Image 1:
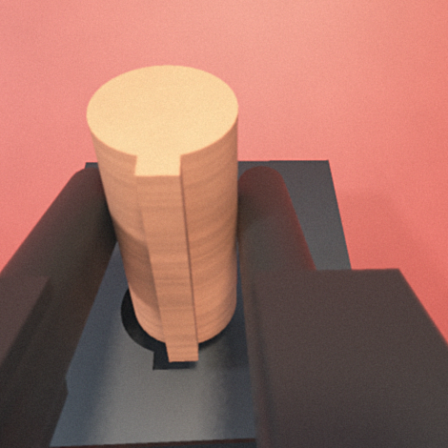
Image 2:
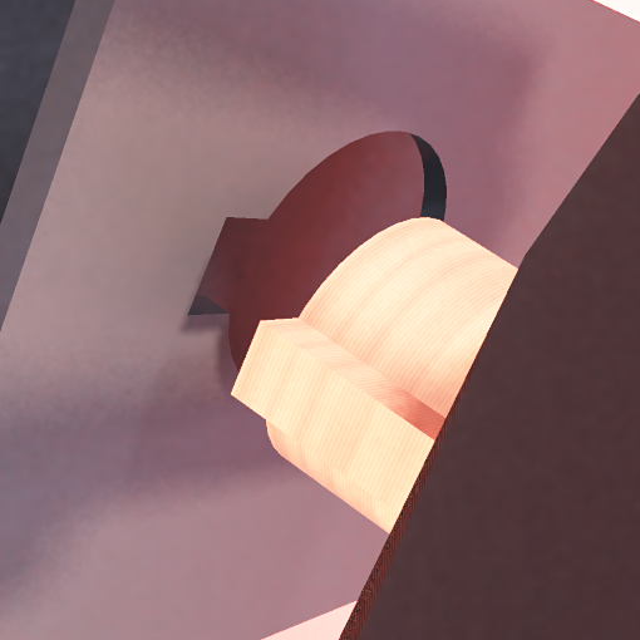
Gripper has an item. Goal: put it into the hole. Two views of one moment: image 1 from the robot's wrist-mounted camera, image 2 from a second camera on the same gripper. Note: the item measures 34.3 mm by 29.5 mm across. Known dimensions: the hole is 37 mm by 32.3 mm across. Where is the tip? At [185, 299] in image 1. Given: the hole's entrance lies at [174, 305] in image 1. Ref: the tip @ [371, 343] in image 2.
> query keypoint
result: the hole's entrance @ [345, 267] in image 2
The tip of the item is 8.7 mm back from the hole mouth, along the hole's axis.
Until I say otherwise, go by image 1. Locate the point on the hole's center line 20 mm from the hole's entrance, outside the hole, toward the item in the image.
[168, 267]

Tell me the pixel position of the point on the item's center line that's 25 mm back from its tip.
[179, 245]

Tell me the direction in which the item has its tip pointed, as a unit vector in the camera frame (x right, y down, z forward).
[-0.03, 0.67, 0.74]

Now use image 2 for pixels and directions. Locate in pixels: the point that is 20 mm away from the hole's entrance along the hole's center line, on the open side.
[486, 363]

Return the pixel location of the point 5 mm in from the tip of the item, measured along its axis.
[407, 367]

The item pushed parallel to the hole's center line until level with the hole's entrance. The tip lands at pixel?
[311, 301]

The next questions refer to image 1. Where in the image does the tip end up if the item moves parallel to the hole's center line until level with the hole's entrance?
[187, 314]

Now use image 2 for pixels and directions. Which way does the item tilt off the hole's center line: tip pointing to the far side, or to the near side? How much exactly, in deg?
1 deg to the near side

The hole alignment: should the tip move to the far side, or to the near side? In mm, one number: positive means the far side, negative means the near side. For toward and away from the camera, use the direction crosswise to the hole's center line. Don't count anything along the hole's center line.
1.6

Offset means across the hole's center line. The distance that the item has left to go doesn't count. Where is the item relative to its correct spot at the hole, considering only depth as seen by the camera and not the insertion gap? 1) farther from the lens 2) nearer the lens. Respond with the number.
2

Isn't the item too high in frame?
No

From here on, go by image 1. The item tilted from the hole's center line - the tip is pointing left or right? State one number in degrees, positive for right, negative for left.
0
